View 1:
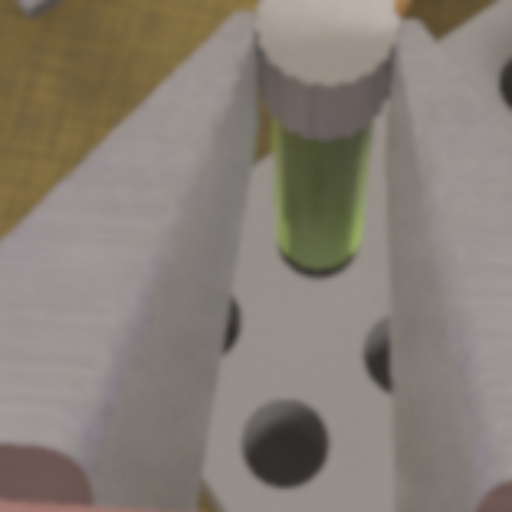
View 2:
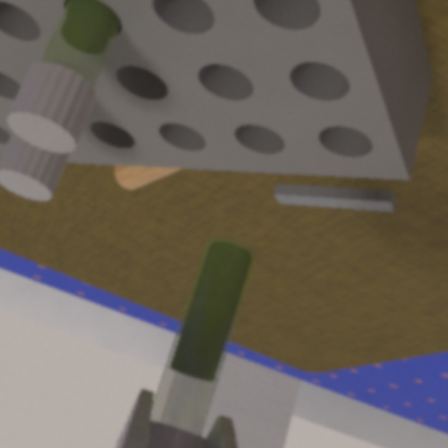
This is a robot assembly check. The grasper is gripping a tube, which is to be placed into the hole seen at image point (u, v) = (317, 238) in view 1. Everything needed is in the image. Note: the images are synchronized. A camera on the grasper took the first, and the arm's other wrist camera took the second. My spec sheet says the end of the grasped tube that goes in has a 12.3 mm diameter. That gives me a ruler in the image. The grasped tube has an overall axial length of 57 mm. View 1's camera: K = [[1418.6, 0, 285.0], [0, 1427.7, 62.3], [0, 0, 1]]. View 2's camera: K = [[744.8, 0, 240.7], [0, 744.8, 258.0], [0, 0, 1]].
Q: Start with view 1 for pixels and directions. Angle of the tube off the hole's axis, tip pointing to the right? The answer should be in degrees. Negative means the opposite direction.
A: 0
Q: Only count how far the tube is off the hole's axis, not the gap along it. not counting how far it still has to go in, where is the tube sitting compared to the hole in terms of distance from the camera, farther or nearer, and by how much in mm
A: nearer, 10.7 mm
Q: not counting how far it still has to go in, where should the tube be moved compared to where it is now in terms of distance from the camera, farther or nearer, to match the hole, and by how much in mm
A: farther, 10.7 mm
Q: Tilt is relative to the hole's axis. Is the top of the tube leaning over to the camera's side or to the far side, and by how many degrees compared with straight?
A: To the far side, 4 degrees.
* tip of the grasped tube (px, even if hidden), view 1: (318, 229)
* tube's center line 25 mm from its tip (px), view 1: (321, 152)
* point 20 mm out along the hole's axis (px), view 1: (319, 197)
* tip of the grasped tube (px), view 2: (232, 246)
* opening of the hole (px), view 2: (259, 139)
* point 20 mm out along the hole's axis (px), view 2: (239, 204)
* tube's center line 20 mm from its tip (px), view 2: (207, 325)
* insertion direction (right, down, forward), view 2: [0.27, -0.89, 0.36]
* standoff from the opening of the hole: 35.7 mm
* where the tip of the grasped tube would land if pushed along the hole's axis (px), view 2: (271, 121)
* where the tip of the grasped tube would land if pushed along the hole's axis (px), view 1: (316, 301)
